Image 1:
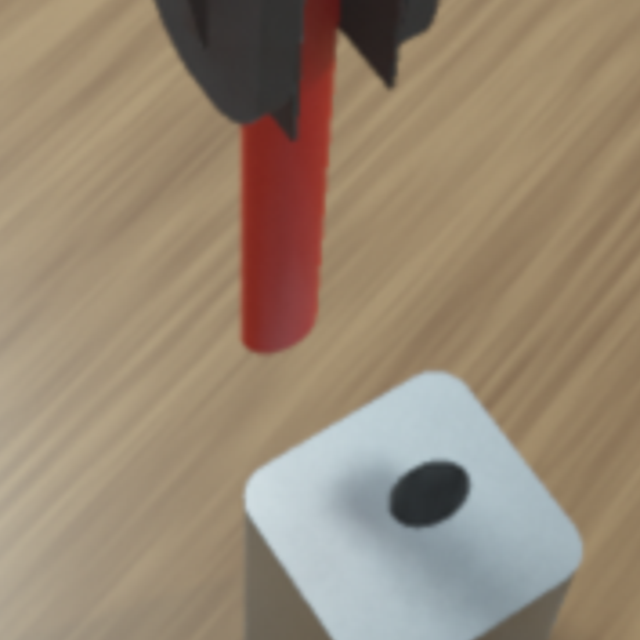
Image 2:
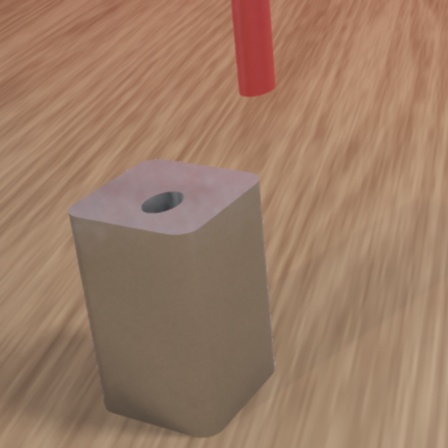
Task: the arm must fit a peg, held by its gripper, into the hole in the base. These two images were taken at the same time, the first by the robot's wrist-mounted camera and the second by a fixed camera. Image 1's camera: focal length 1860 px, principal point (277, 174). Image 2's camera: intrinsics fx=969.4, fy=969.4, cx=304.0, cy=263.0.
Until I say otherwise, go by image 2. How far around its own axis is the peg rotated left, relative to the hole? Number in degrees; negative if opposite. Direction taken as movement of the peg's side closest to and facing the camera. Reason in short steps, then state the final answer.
Across its bottom, its midline runs from (243, 87) to (272, 90)
Matched to the hole, that would run from (243, 87) to (271, 90)
So it's rolled about 2° right
Answer: -2
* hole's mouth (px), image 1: (429, 493)
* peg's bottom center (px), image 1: (278, 324)
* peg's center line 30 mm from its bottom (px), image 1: (284, 182)
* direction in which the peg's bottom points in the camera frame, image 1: [-0.02, 0.55, 0.84]
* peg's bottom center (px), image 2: (257, 88)
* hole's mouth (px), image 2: (162, 202)
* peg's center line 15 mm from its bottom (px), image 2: (251, 13)
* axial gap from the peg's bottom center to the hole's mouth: 23.4 mm
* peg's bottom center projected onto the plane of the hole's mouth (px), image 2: (266, 196)
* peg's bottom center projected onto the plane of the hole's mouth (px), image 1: (275, 413)
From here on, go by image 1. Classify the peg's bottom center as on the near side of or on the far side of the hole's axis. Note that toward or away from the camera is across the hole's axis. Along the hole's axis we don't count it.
far side
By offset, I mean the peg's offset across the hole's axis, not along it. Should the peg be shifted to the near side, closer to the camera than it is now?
Yes
